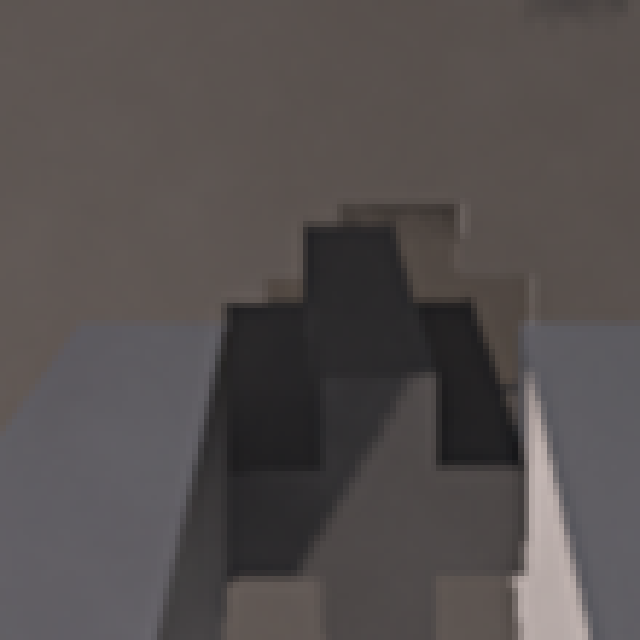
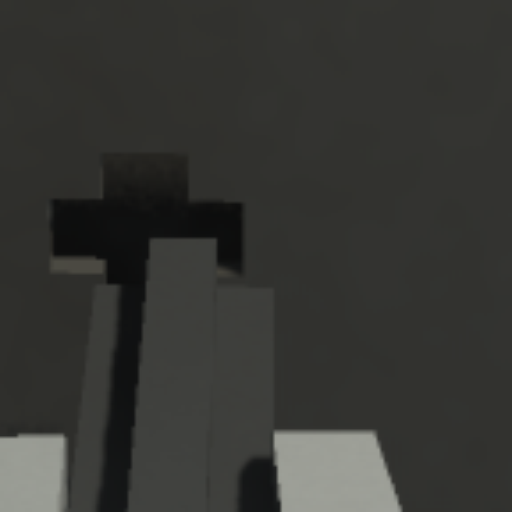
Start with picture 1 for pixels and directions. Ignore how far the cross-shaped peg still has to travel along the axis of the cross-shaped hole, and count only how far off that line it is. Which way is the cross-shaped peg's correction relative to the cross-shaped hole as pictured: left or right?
Right
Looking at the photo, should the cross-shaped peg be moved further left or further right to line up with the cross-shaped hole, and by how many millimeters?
Further right, 2.7 mm
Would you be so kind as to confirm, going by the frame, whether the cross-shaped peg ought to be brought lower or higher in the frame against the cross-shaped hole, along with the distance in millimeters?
Lower, 1.2 mm
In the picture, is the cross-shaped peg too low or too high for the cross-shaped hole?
It's too high in the picture.
